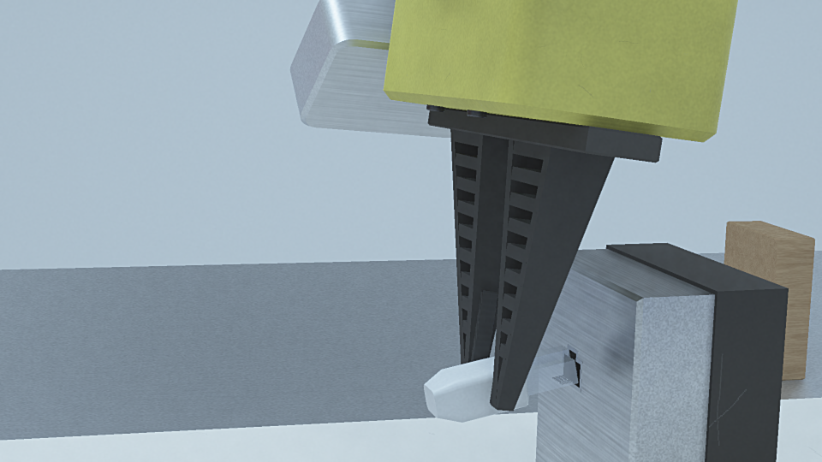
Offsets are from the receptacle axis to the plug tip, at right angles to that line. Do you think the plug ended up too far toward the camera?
Yes

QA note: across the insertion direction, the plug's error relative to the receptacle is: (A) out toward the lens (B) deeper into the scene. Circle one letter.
A

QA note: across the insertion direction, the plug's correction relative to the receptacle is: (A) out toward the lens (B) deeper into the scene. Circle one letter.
B

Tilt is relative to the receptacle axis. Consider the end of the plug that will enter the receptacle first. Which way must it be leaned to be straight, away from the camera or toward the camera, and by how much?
Away from the camera, 3°

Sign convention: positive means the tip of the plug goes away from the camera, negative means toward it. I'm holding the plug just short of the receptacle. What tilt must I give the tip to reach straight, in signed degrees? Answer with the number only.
3

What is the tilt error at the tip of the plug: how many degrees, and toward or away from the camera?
3° toward the camera

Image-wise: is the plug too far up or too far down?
Too far up

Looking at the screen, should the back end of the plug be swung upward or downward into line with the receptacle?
upward

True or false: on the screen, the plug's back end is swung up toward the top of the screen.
False

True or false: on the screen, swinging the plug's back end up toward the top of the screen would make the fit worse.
False
